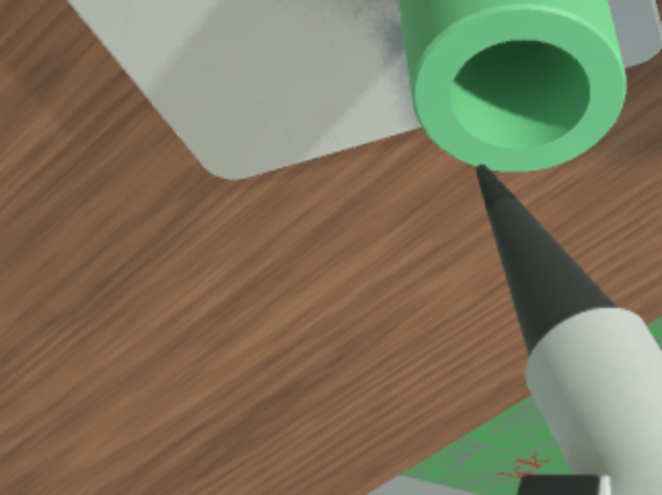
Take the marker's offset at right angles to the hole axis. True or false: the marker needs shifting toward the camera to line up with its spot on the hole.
True
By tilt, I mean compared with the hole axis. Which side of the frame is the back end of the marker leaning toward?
Right
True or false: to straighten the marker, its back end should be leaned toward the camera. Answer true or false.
false
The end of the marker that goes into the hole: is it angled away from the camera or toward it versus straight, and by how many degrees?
Away from the camera, 6°
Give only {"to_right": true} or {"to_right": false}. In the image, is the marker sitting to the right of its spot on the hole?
{"to_right": false}
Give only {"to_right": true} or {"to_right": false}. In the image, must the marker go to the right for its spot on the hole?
{"to_right": true}
